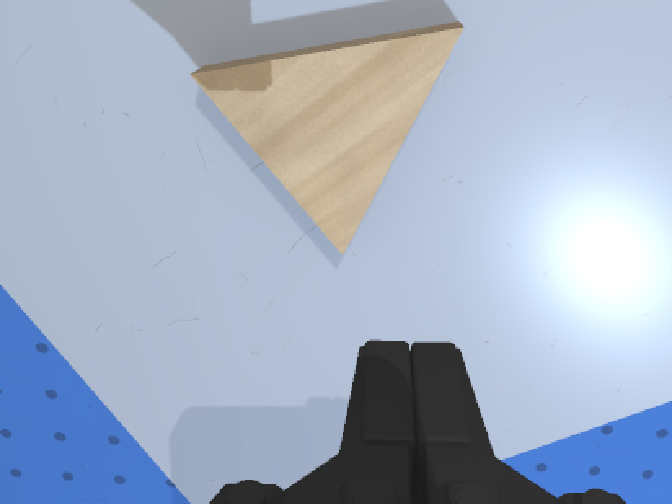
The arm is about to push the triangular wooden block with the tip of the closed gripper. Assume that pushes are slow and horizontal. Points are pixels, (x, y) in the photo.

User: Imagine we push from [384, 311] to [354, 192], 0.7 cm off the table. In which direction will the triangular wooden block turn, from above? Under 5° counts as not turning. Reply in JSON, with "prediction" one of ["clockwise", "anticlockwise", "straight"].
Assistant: {"prediction": "clockwise"}
